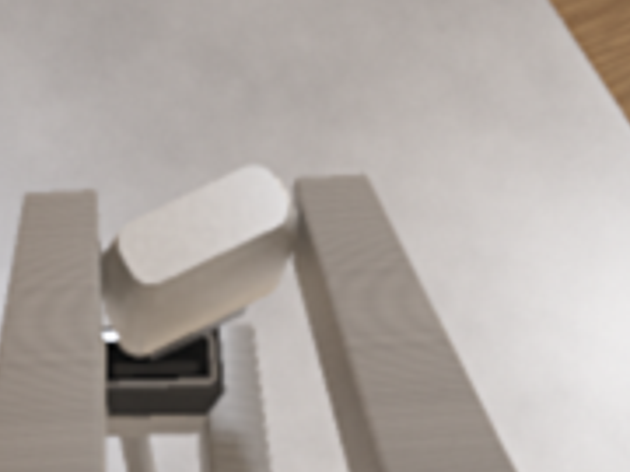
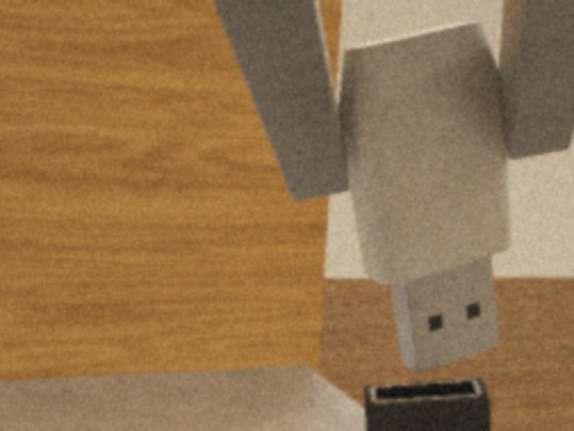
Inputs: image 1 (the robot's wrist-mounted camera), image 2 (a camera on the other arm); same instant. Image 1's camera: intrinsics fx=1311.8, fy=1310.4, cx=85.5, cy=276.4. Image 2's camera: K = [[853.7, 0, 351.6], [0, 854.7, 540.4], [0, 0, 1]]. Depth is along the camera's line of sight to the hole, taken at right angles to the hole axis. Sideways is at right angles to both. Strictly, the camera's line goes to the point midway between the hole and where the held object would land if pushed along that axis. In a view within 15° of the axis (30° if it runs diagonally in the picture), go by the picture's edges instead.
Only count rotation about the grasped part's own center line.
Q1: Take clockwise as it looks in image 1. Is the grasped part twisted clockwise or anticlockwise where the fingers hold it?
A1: anticlockwise
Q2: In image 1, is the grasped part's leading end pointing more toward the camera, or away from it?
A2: away
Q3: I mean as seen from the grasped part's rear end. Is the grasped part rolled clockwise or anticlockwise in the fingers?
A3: anticlockwise
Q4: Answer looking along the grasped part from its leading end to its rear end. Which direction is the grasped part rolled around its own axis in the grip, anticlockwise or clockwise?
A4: clockwise
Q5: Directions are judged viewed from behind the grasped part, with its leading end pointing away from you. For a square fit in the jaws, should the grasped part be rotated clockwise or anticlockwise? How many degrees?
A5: 23° clockwise
